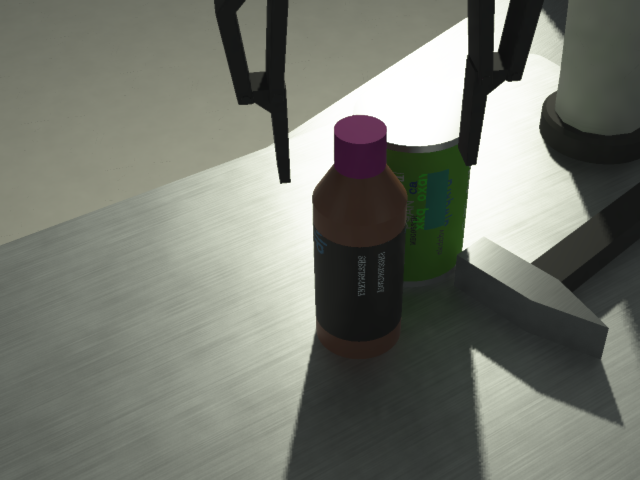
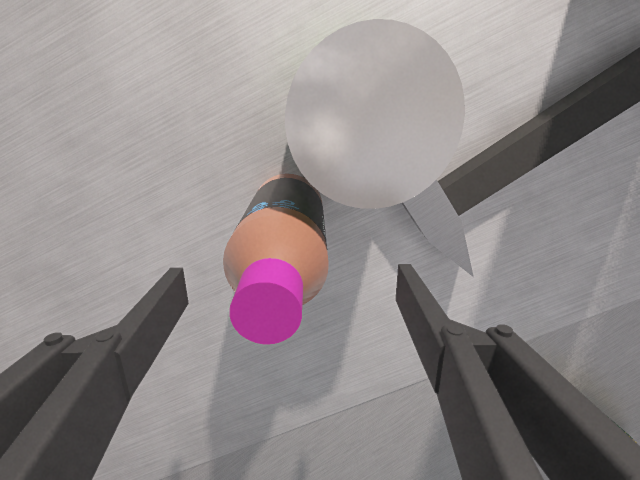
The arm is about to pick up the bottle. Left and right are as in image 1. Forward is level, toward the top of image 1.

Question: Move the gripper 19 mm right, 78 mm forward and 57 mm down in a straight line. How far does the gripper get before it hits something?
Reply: About 40 mm
